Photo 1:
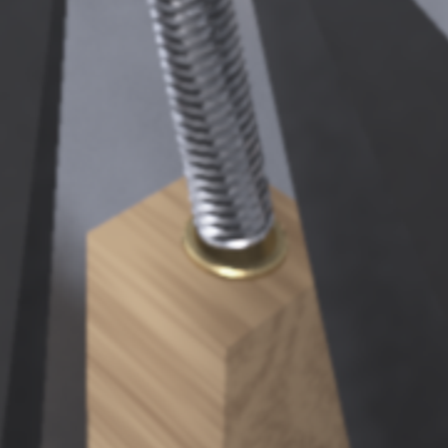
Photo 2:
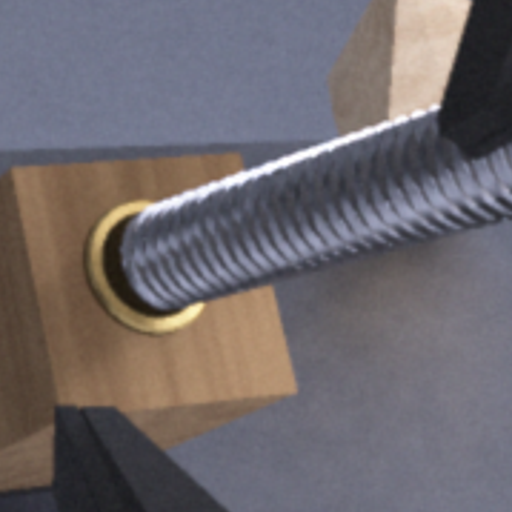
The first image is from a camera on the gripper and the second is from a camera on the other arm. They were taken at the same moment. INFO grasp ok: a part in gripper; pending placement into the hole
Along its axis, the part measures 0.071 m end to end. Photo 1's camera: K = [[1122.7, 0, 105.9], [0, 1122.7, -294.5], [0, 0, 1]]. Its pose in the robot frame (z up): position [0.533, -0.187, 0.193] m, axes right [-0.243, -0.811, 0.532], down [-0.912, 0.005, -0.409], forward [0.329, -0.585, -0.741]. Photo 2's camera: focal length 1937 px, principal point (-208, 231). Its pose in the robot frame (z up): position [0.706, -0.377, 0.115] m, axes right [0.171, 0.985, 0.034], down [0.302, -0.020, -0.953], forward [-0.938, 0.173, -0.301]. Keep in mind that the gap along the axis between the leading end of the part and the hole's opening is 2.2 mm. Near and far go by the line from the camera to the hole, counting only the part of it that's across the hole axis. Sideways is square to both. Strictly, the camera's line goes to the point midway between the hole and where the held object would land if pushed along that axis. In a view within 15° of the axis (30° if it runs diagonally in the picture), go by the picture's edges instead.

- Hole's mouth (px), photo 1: (235, 234)
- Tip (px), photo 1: (235, 221)
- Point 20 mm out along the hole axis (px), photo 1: (238, 115)
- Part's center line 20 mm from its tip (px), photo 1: (212, 106)
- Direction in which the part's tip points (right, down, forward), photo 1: [0.20, 0.95, 0.25]
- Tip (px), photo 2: (161, 259)
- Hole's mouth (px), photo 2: (152, 264)
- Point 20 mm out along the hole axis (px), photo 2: (242, 207)
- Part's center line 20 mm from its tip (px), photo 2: (283, 221)
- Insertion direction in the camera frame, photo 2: [-0.29, 0.31, 0.91]
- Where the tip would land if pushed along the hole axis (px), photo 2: (152, 264)
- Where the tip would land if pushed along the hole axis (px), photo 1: (235, 234)
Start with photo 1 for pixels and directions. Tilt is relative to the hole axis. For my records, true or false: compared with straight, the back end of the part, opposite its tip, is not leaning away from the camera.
True
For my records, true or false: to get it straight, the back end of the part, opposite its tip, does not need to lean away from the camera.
False
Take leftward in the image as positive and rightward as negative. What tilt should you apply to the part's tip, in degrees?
11°
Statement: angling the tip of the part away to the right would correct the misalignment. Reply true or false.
false
